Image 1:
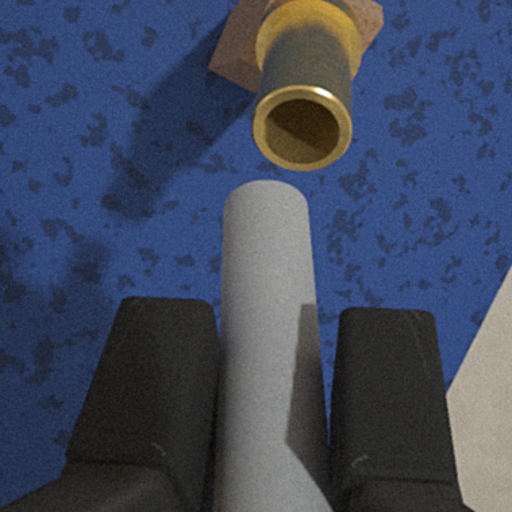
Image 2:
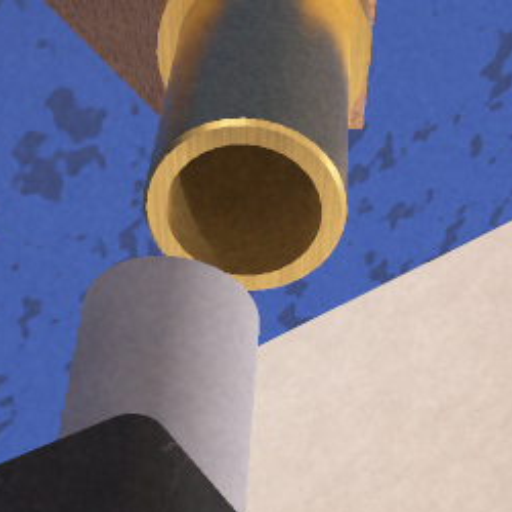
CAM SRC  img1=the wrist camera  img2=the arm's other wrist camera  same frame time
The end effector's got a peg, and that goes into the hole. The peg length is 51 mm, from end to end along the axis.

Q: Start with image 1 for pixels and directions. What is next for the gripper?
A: Swing the peg's rear end 7 deg left and 2 deg towards the camera, pivoting on its leading end. Shift the peg 4.2 mm right and 2.6 mm towards the camera. Then guide it straight in.
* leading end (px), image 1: [266, 210]
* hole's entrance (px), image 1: [301, 133]
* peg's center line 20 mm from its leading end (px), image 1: [269, 323]
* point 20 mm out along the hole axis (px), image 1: [293, 216]
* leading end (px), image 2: [170, 319]
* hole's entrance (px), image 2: [243, 213]
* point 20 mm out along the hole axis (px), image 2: [222, 381]
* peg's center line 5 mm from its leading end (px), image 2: [163, 373]
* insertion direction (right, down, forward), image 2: [0.11, -0.77, 0.63]
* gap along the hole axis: 16.8 mm
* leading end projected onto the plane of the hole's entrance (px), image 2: [194, 182]
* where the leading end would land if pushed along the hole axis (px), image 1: [275, 142]

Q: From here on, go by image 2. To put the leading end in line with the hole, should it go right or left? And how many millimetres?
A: 4.4 mm right

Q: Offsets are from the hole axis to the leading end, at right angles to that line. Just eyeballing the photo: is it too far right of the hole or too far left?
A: It's too far left.
